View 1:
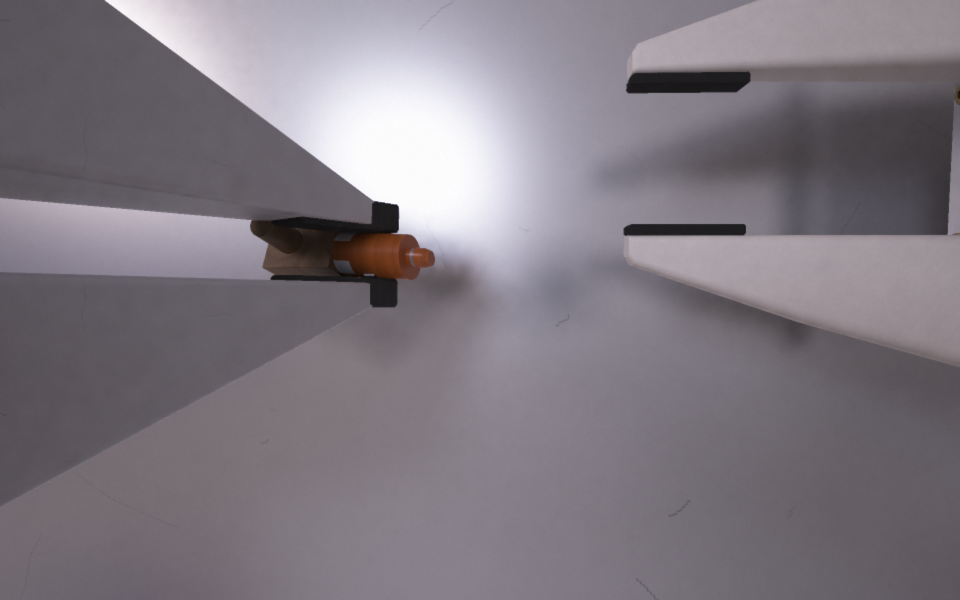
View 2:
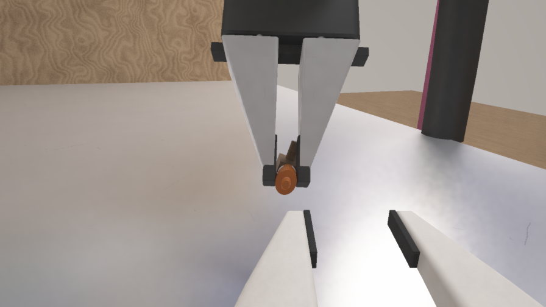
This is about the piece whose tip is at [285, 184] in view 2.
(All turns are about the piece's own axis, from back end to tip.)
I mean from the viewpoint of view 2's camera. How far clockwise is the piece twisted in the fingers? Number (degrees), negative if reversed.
18
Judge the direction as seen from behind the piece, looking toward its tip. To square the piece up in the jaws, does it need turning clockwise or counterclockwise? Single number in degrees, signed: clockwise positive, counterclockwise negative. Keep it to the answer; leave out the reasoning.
18
